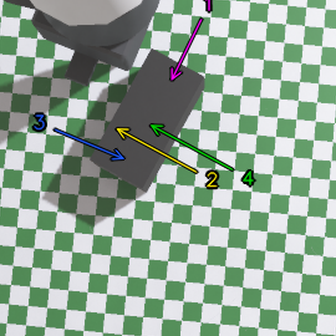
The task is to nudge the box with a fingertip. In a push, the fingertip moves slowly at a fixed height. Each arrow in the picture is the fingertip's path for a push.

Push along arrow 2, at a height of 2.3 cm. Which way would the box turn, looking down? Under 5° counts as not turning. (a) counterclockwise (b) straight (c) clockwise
c

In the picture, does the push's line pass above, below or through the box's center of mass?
Below it

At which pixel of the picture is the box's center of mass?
[149, 122]

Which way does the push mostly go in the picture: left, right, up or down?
left

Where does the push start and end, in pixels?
From [196, 172] to [117, 129]
